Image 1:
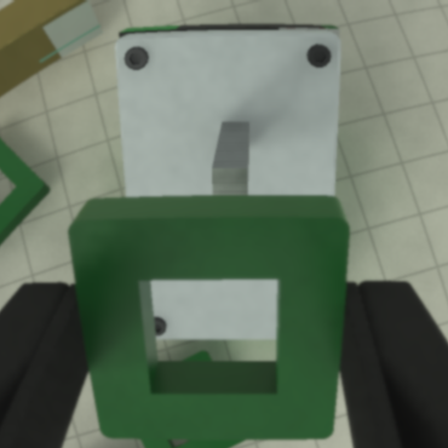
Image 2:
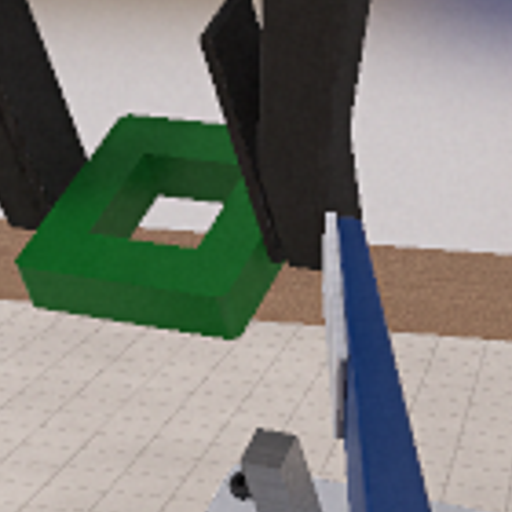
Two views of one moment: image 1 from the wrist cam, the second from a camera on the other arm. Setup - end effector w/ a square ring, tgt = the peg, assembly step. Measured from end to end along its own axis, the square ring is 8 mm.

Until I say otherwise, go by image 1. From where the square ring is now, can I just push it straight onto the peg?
Yes. It's lined up and straight, so push it straight on.
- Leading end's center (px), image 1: (214, 309)
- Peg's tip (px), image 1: (229, 185)
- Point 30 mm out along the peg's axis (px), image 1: (222, 247)
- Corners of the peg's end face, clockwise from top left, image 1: (211, 168), (247, 168), (247, 201), (212, 201)
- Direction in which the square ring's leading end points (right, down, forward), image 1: [0.00, -0.54, 0.84]
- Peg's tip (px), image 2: (268, 448)
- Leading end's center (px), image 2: (184, 242)
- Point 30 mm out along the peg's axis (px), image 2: (220, 309)
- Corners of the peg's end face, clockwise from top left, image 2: (257, 427), (297, 435), (279, 469), (239, 461)
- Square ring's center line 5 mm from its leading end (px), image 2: (174, 215)
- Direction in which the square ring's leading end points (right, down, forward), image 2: [0.23, 0.79, 0.57]
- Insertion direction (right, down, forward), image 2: [0.24, 0.78, 0.57]
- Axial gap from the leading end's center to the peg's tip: 0.045 m
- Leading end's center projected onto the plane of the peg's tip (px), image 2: (259, 458)
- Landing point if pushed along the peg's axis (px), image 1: (227, 195)
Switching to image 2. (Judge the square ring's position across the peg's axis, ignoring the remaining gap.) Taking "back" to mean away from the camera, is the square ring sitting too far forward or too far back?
too far forward
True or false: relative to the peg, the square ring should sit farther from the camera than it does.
True
